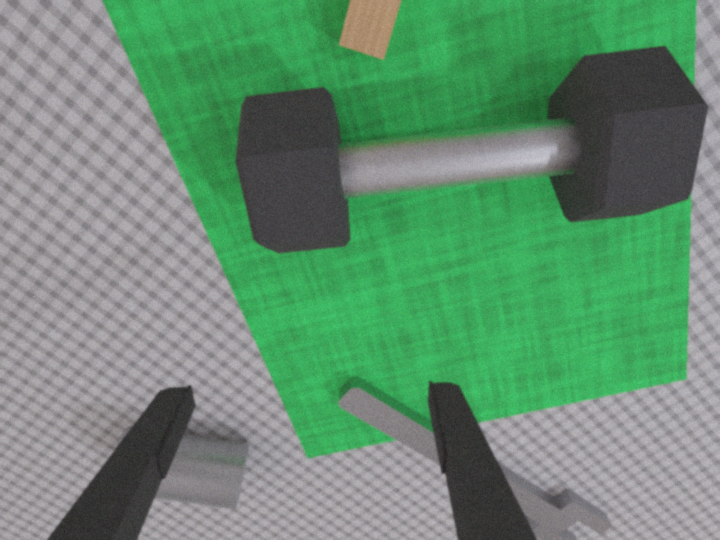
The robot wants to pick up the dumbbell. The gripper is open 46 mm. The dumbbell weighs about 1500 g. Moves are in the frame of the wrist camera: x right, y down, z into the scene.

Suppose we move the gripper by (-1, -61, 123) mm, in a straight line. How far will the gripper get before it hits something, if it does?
About 109 mm
